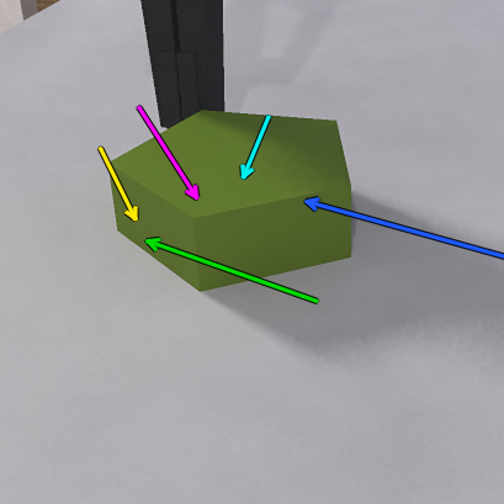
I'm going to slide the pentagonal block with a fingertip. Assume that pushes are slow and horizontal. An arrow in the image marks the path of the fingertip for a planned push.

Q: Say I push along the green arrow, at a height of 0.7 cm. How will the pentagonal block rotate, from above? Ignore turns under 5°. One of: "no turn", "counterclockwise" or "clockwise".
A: clockwise
